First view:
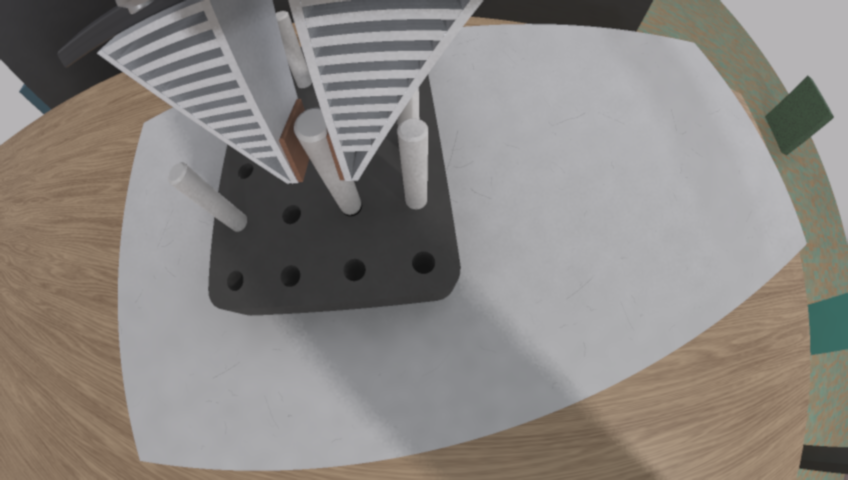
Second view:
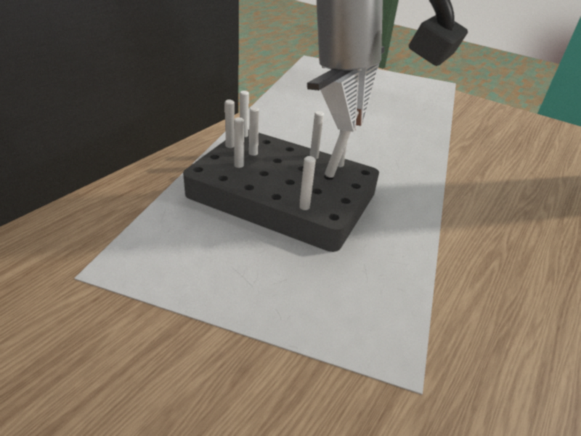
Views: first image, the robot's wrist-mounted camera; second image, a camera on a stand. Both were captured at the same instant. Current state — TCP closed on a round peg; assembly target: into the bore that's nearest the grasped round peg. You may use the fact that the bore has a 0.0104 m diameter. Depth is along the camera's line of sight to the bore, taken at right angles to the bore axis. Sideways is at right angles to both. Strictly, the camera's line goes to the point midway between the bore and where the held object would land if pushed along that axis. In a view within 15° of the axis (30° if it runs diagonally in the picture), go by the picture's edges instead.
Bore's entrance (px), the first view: [351, 206]
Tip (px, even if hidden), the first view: [350, 204]
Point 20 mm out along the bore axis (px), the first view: [342, 187]
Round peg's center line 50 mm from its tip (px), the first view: [331, 163]
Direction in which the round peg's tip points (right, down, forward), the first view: [-0.09, 0.16, 0.98]
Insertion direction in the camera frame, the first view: [0.00, 0.32, 0.95]
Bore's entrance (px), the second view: [328, 177]
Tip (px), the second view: [329, 175]
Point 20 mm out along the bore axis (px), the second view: [331, 161]
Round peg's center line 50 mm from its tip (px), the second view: [344, 134]
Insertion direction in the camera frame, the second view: [-0.07, 0.79, 0.61]
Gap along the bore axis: 0.0025 m
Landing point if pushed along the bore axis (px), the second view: [328, 177]
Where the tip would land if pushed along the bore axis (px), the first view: [351, 206]
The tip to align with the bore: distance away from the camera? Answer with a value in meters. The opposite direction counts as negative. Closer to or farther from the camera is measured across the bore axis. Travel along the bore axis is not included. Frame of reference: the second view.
0.0000
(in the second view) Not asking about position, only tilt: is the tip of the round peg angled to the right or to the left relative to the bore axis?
Left
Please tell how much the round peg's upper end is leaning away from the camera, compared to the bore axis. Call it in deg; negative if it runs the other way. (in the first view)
-11
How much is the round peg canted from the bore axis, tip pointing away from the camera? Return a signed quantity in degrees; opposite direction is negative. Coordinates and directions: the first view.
11
